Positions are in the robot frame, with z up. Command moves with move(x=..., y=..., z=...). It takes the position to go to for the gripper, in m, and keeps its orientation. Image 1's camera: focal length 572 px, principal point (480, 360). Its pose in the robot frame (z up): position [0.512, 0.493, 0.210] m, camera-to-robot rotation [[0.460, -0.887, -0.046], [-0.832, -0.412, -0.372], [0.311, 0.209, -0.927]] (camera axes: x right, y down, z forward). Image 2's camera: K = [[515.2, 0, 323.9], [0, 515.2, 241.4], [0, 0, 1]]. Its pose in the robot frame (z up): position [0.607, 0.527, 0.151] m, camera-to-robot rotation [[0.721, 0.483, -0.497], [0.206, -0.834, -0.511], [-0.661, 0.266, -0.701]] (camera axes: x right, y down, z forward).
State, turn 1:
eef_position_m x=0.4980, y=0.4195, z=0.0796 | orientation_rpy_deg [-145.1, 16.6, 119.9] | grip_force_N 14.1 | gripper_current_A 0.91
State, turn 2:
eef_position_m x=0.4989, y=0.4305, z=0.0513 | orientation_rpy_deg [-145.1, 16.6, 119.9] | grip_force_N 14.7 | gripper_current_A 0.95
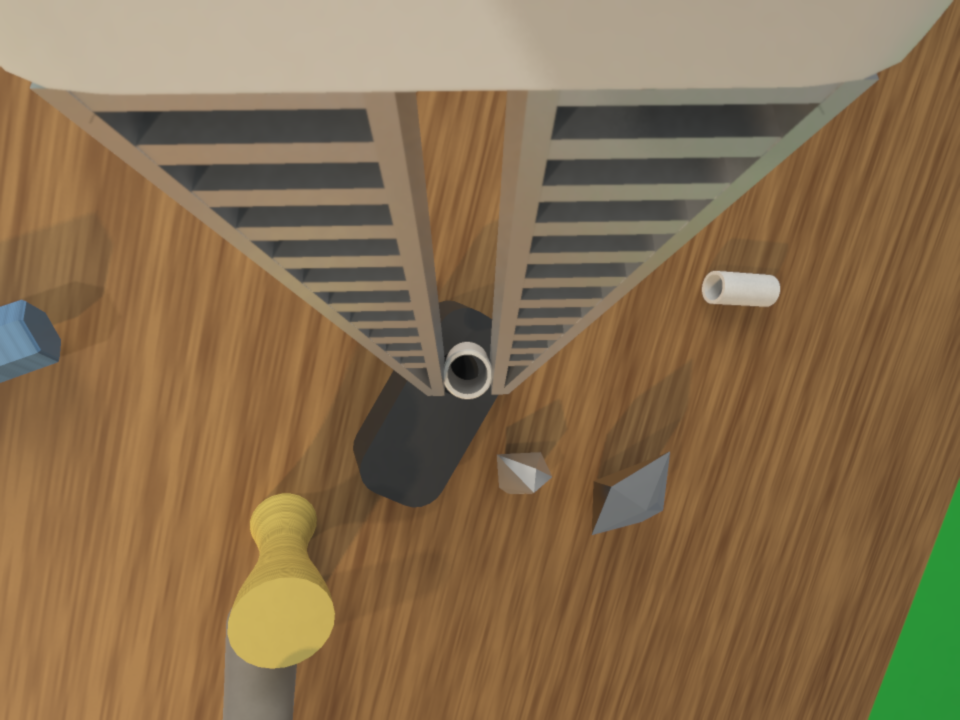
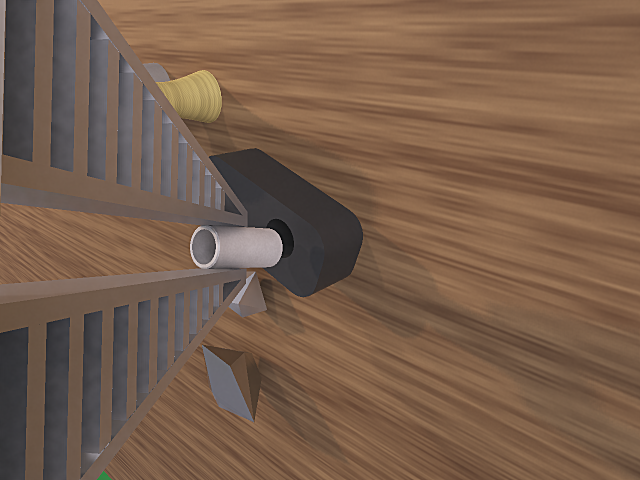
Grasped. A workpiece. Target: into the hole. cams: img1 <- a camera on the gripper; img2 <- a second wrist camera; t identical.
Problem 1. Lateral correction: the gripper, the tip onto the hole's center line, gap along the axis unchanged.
move(x=0.4934, y=0.4278, z=0.0513)
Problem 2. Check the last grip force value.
14.7 N
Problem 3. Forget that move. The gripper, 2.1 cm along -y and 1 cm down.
move(x=0.4989, y=0.4095, z=0.0413)
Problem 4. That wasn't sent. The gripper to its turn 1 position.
move(x=0.4980, y=0.4195, z=0.0796)
